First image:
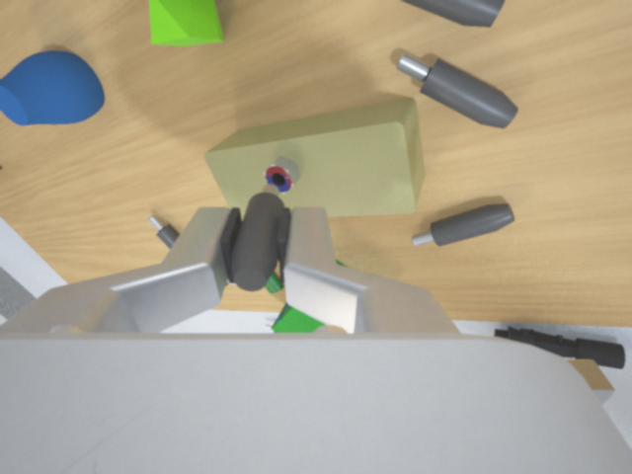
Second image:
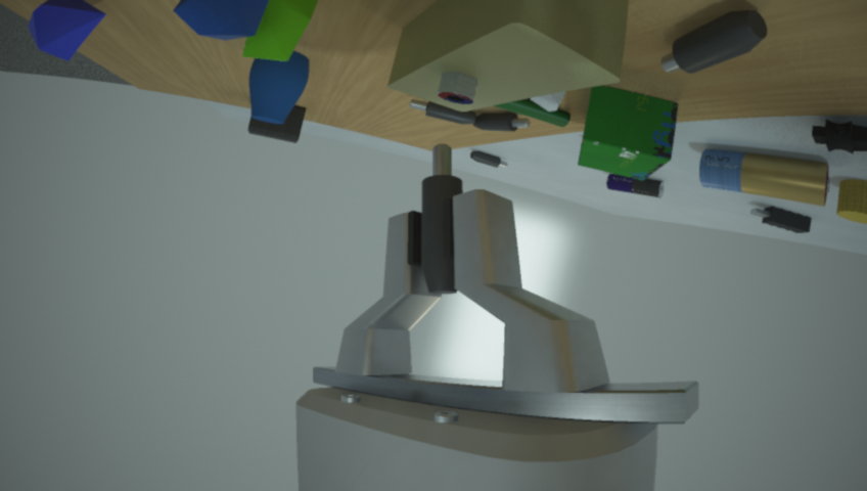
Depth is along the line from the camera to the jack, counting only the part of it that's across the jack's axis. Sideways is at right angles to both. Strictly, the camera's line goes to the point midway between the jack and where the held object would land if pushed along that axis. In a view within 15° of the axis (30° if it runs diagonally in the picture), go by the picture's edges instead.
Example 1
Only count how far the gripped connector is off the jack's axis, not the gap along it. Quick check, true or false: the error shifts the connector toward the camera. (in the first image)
True
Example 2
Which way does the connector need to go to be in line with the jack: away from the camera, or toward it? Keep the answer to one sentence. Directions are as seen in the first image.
It needs to go away from the camera.
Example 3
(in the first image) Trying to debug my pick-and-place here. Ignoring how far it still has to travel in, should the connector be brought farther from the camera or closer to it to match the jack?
Farther
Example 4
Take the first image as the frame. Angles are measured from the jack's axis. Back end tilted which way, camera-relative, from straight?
Toward the camera.
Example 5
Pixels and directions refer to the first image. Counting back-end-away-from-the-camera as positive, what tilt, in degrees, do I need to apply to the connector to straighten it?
17 degrees
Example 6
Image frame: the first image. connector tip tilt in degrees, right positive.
-14
